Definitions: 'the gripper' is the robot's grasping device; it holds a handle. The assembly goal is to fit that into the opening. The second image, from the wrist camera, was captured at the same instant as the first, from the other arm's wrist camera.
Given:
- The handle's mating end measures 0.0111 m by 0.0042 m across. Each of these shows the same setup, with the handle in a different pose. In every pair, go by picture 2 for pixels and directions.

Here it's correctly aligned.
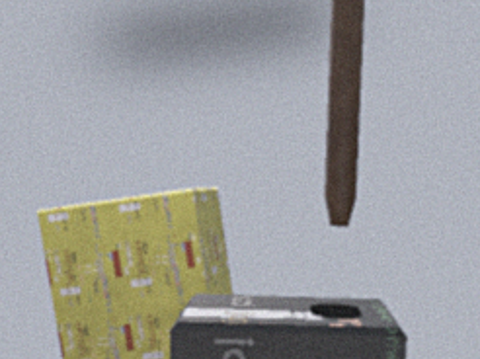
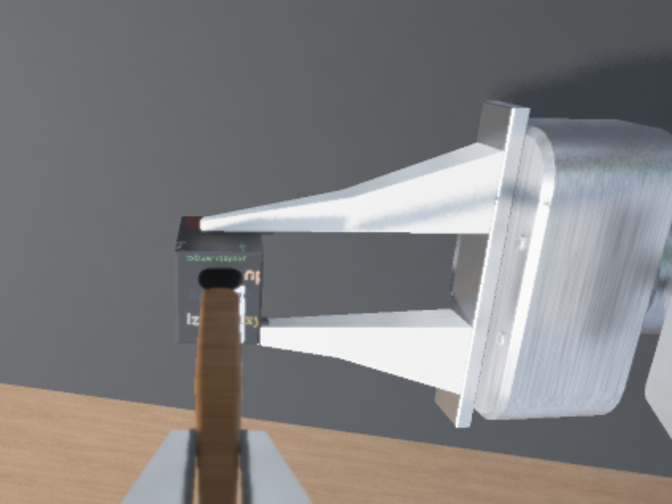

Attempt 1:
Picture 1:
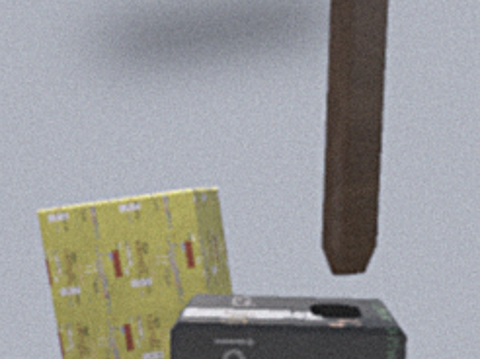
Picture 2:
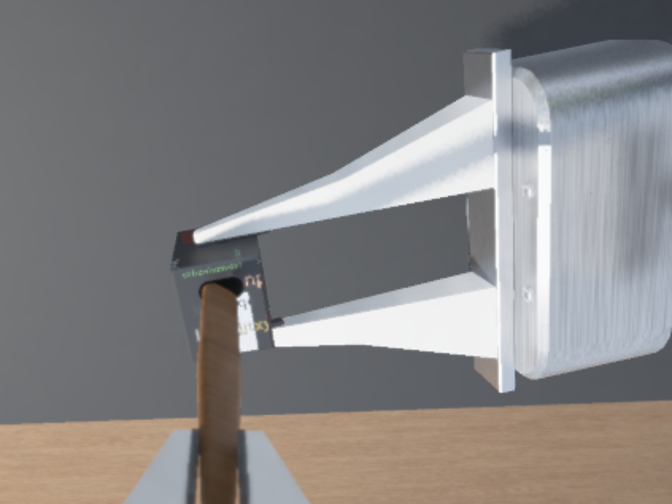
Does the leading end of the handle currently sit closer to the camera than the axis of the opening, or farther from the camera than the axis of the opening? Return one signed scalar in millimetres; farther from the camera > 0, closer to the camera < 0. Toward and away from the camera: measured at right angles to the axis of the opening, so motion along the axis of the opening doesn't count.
-1.6
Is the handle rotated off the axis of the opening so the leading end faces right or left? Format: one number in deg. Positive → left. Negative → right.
0
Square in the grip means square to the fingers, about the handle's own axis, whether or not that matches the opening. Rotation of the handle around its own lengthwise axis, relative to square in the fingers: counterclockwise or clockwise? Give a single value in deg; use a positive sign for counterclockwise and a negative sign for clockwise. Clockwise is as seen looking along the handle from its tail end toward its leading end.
-27
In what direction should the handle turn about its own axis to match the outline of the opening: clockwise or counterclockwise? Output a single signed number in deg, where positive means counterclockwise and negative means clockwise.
38
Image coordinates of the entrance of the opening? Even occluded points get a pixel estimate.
(221, 290)
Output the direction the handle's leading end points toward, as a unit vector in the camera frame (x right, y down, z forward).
[0.00, -0.43, 0.90]

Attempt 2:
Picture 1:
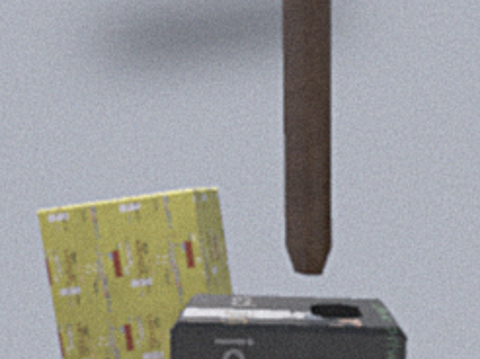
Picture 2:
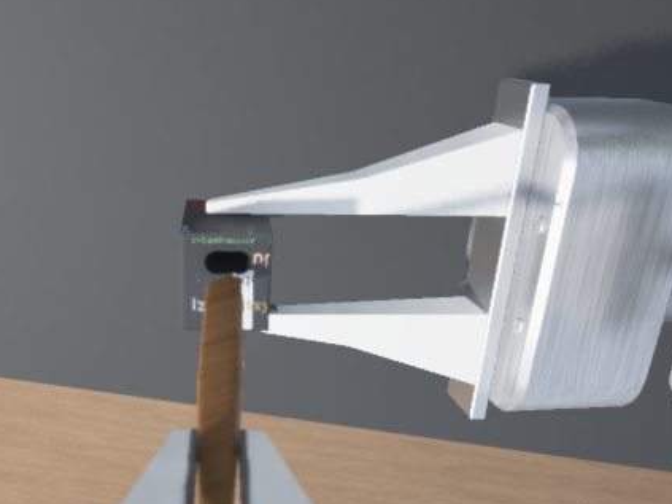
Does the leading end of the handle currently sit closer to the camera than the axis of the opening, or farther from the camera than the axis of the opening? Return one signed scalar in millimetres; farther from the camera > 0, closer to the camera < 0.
4.1
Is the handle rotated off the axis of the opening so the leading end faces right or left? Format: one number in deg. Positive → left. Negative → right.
-1
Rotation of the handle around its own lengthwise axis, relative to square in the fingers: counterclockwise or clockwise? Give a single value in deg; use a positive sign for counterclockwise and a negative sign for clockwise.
21
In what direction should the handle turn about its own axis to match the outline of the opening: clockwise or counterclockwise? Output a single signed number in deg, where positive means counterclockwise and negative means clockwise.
-21
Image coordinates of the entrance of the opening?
(227, 262)
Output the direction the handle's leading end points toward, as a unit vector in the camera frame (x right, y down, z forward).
[0.02, -0.46, 0.89]

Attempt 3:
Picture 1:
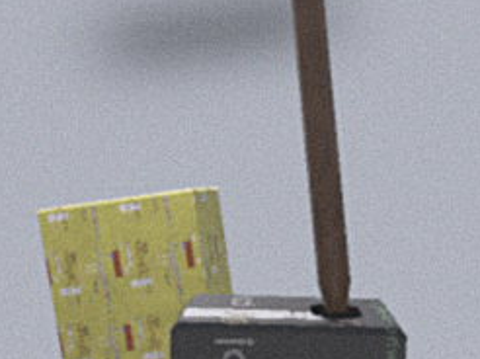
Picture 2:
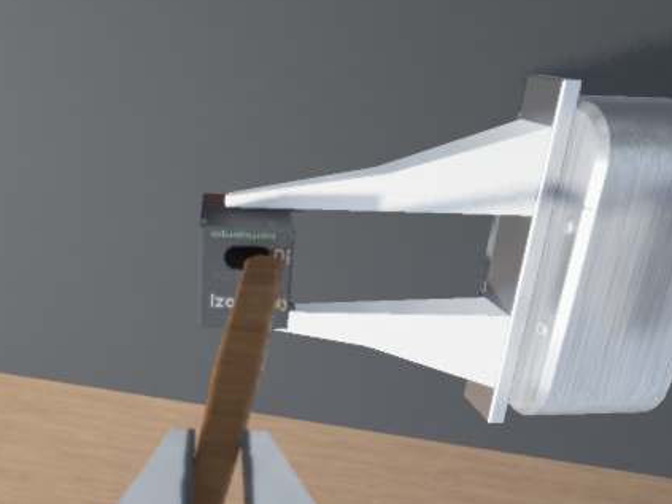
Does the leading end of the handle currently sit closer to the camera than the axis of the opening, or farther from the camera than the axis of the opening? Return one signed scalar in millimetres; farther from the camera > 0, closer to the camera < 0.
1.1
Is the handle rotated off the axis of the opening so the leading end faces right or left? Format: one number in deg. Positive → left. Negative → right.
-9
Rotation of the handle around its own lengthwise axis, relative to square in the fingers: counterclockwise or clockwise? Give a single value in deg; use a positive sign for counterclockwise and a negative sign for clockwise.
1
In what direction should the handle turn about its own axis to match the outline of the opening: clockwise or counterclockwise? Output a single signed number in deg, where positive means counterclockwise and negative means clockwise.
-1
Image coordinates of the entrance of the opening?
(248, 258)
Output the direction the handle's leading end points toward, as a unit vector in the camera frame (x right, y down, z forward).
[0.15, -0.53, 0.84]

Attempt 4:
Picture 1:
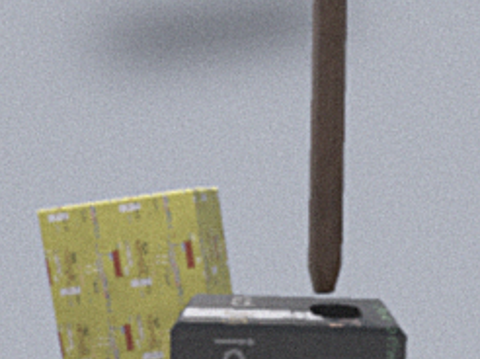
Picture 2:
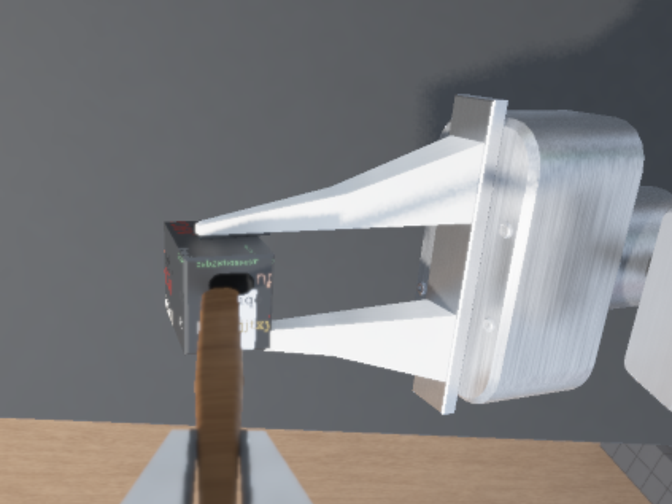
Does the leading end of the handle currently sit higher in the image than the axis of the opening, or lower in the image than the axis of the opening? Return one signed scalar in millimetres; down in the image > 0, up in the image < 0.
1.5
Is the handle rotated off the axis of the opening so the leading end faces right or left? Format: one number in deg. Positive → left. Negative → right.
-12
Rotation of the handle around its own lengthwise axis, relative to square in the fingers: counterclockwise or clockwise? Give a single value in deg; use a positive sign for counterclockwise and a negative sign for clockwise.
6
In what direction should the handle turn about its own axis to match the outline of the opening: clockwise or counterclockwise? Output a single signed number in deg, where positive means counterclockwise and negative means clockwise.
-6
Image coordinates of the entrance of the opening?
(231, 284)
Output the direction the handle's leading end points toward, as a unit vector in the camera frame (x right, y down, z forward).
[0.00, -0.43, 0.90]
